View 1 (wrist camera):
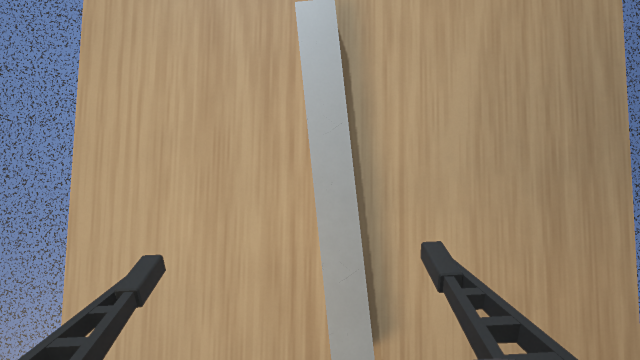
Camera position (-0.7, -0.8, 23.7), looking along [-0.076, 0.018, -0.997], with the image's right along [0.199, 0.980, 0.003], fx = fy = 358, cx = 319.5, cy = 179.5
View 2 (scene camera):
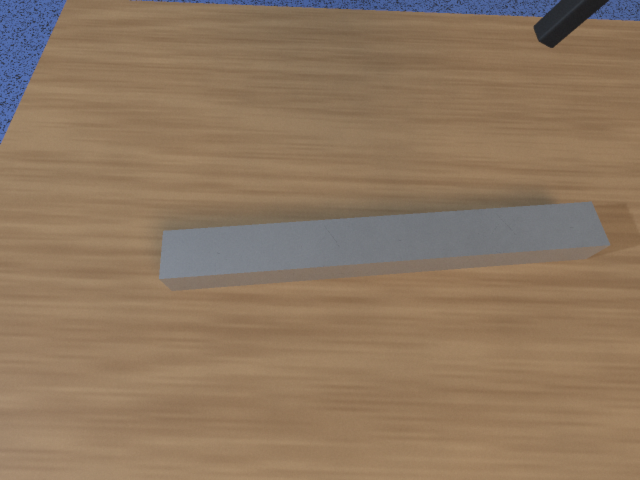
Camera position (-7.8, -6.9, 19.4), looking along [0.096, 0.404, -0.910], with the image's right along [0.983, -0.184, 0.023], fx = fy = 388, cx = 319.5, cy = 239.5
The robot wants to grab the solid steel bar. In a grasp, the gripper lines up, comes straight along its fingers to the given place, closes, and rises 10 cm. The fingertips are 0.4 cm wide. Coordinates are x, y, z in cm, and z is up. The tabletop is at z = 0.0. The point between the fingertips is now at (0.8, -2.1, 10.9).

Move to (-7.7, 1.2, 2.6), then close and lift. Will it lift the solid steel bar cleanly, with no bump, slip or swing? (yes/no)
no

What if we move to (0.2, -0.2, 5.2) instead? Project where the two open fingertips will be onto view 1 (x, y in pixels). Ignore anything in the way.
(246, 227) and (421, 218)

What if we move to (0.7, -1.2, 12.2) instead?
(172, 260) and (456, 246)

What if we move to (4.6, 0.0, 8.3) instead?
(256, 333) and (472, 323)

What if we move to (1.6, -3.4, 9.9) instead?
(144, 286) and (382, 274)

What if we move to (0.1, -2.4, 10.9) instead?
(153, 246) and (407, 234)

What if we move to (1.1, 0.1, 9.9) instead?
(233, 256) and (468, 245)

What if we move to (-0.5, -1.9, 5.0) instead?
(213, 219) and (386, 210)
